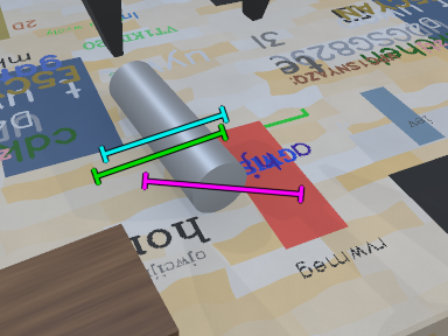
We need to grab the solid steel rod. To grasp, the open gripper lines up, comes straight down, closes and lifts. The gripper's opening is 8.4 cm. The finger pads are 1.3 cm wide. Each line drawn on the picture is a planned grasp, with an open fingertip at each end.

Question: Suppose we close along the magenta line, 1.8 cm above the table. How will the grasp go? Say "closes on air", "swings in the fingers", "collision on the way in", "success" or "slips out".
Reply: slips out
